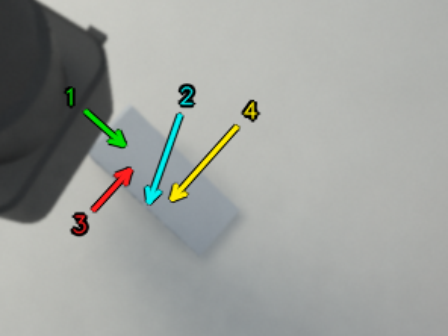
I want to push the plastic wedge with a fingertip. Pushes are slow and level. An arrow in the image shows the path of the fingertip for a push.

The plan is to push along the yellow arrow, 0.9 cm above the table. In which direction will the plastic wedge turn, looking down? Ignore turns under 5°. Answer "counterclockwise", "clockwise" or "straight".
clockwise
